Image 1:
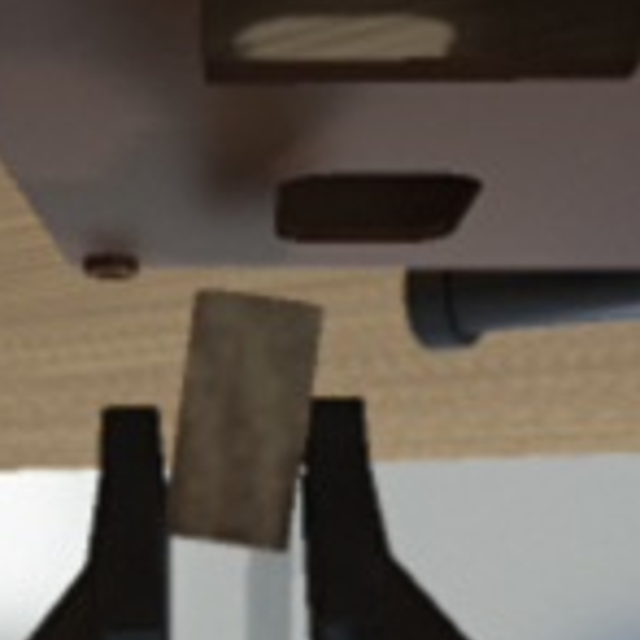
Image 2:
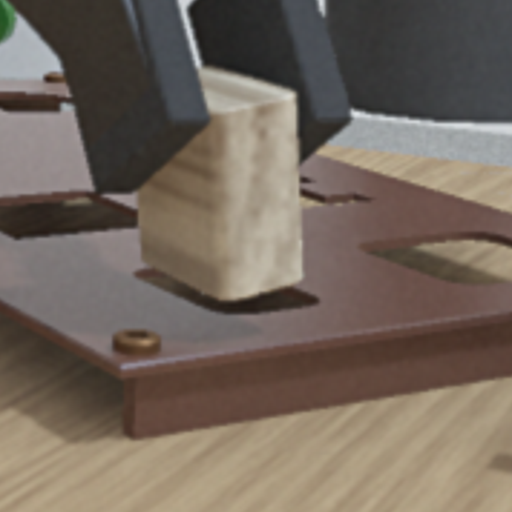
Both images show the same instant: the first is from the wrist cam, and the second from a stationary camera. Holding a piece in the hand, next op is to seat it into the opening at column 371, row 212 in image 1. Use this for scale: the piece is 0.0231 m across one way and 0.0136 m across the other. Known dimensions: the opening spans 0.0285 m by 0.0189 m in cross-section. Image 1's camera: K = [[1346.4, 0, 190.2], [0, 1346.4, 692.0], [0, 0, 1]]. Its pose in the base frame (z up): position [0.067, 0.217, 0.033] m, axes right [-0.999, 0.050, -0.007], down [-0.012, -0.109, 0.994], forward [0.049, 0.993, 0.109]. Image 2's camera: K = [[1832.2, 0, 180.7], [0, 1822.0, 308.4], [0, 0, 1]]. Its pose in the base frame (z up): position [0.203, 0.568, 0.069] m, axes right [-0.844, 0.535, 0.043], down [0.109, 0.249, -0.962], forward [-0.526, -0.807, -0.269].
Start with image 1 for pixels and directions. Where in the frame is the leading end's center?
x=258, y=312
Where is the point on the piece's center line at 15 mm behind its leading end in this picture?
x=239, y=449
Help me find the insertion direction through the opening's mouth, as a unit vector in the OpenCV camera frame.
[0.01, -0.99, -0.11]
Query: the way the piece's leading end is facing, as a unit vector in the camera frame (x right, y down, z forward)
[0.14, -0.98, -0.13]
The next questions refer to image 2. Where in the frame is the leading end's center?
x=220, y=270
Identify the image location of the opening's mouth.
x=224, y=286
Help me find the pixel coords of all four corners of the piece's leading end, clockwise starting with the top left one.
x=134, y=260, x=216, y=239, x=310, y=280, x=224, y=304
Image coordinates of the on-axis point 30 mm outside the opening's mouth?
x=235, y=83
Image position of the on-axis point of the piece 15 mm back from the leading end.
x=214, y=164
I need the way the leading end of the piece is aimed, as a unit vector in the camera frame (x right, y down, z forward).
[0.06, 0.93, 0.35]
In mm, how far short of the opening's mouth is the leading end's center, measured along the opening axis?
7.1 mm
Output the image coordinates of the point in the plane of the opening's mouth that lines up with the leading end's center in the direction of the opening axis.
x=217, y=320
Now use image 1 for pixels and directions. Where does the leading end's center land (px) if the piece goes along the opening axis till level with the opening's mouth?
x=259, y=245
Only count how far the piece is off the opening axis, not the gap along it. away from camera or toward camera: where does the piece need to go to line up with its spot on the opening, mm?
toward camera, 14.3 mm
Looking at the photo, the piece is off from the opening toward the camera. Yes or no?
No
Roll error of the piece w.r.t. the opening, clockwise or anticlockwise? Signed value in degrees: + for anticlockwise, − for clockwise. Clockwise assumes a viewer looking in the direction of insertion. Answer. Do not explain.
-1
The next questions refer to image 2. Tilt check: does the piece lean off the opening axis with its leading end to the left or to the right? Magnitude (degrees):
6 degrees right
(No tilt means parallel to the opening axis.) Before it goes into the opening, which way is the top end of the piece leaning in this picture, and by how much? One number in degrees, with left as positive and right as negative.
6°
